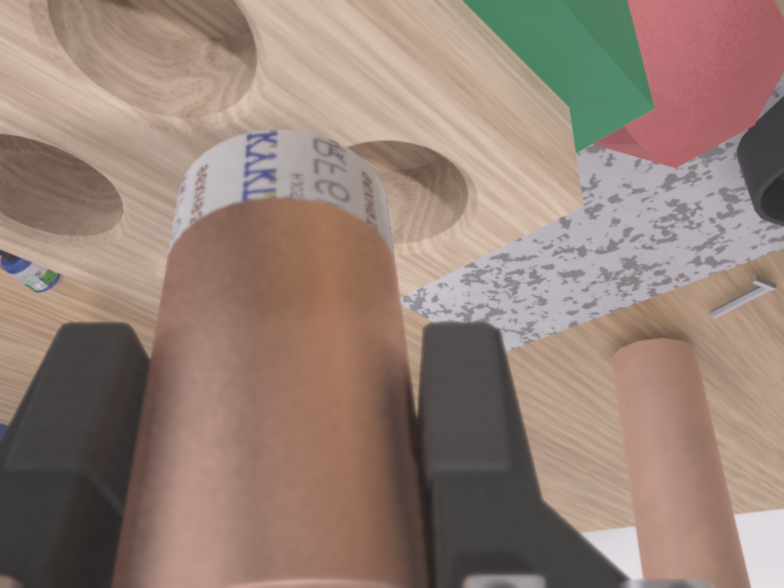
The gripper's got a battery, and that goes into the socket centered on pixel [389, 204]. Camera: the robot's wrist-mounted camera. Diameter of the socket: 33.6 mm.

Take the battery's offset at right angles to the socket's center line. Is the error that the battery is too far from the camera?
No

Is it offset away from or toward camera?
Toward

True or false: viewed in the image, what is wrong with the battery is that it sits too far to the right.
False

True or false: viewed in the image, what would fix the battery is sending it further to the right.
True

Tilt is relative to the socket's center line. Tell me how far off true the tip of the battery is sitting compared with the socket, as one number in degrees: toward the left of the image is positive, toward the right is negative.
7.2°

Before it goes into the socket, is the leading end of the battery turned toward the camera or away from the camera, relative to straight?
away
